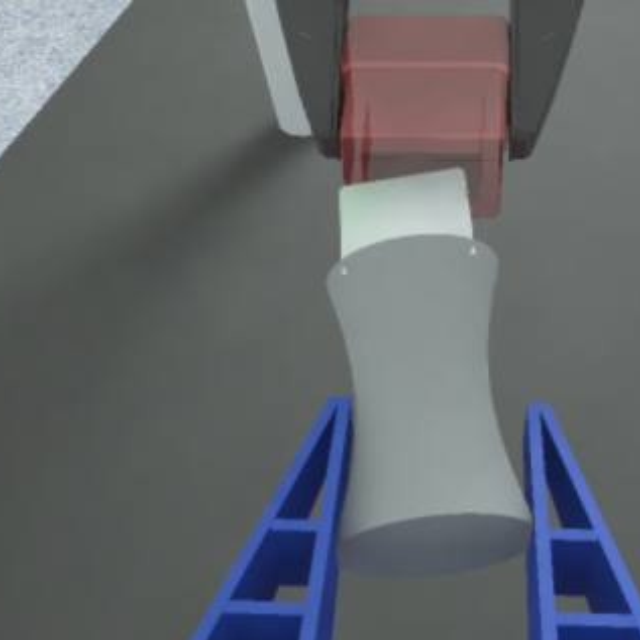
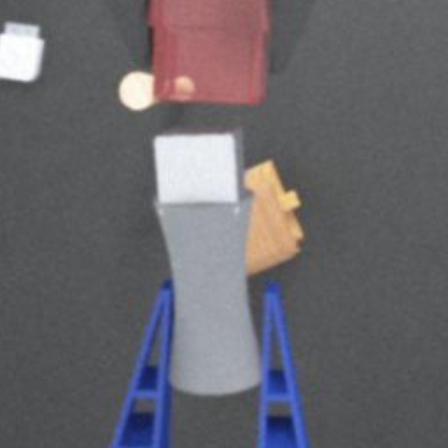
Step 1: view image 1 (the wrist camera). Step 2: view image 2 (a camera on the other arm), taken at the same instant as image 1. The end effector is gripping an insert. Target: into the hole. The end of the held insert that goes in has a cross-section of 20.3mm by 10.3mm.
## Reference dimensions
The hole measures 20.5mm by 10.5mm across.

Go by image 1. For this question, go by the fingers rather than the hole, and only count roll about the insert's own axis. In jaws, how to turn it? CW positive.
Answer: +8°

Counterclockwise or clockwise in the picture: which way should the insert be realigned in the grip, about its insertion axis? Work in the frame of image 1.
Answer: clockwise

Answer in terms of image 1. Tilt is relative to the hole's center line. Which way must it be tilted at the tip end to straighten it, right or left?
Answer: right

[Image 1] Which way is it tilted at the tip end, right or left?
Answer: left

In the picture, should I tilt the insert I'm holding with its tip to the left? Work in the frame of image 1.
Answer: No

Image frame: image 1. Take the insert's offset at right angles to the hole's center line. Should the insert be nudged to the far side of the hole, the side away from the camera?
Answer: Yes

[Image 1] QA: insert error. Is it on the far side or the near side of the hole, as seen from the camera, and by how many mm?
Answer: Near side, 2.0 mm

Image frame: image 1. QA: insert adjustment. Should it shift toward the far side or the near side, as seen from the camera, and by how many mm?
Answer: Far side, 2.0 mm

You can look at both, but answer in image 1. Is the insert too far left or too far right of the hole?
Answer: left

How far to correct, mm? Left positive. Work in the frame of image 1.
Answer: -2.5 mm

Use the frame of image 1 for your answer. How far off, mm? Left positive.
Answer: 2.5 mm

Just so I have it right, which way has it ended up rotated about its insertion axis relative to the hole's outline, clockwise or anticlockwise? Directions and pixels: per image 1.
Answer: Anticlockwise

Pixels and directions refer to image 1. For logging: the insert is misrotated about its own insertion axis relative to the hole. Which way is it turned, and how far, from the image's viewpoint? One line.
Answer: counterclockwise 7 degrees

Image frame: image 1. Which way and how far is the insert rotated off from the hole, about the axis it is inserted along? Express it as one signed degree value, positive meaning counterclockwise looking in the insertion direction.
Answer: +7°
